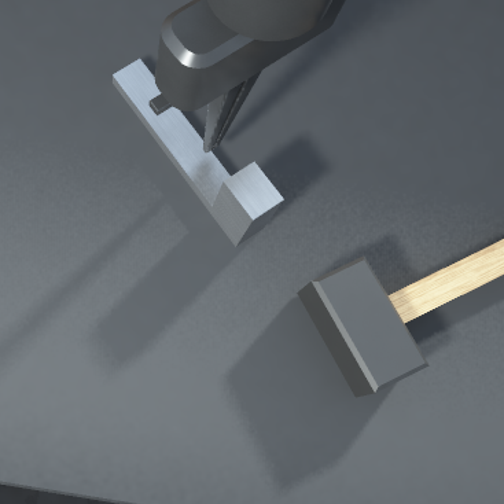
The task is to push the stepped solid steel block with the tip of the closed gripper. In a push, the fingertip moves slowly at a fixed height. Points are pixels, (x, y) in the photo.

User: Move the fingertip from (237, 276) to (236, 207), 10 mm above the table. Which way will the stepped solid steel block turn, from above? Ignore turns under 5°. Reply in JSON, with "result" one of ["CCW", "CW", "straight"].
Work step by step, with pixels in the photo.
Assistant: In the photo, it goes mostly up.
The center of mass is at (212, 173). Projected to the push's height, it's at (210, 178).
The push's line passes right of the center of mass.
Pushing up, right of the center of mass, turns it counterclockwise.
Answer: {"result": "CCW"}
